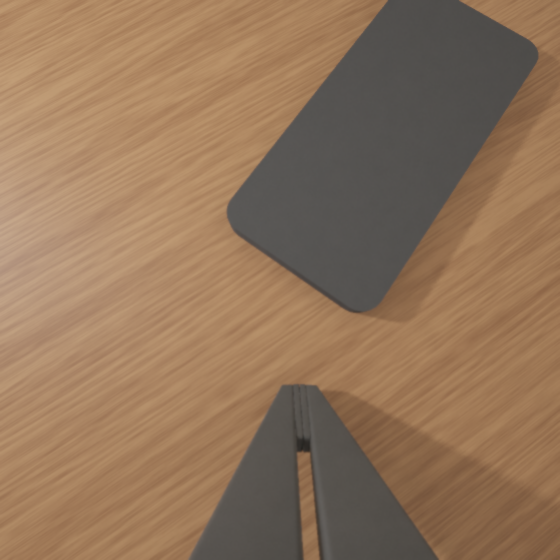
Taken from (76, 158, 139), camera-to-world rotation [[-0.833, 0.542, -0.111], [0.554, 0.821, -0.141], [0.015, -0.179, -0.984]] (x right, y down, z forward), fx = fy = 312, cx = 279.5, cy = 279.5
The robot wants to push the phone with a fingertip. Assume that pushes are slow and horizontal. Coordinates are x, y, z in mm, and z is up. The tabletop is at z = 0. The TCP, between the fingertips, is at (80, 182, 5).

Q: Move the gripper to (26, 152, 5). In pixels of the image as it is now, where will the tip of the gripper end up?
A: (361, 262)

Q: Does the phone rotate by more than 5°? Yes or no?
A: No

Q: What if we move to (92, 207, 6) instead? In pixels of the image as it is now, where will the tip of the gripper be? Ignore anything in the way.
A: (308, 466)

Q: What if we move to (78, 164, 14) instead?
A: (278, 353)
